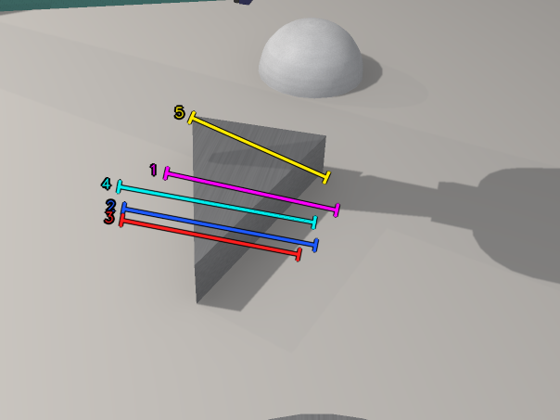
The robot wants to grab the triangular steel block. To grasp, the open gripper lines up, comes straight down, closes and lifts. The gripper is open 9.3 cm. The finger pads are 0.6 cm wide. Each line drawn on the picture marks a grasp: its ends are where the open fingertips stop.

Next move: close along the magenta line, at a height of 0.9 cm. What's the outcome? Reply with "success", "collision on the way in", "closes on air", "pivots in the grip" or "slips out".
success
